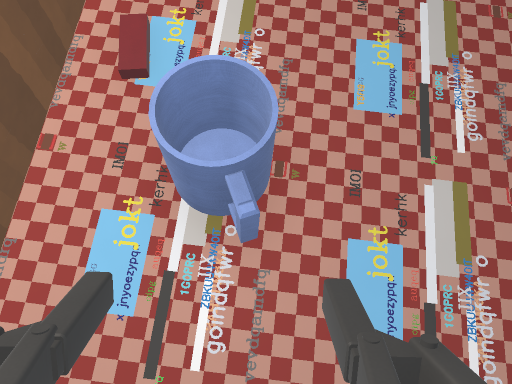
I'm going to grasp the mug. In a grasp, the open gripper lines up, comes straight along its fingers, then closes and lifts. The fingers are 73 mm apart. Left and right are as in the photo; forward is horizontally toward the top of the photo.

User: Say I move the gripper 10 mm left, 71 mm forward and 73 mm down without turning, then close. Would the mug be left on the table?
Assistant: Yes
